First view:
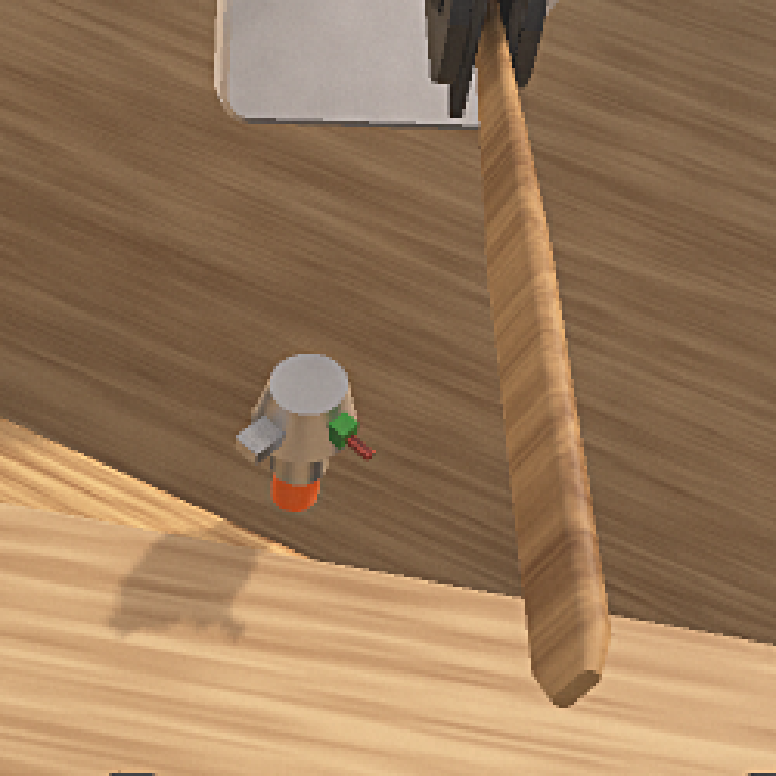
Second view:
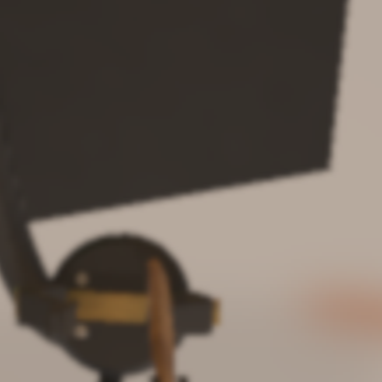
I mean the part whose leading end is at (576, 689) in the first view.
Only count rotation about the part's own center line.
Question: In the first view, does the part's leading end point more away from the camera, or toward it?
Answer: Toward
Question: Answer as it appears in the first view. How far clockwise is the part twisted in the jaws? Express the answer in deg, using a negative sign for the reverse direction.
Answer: 26
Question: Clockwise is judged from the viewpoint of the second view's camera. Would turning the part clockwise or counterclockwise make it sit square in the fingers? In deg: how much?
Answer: Clockwise, 26°
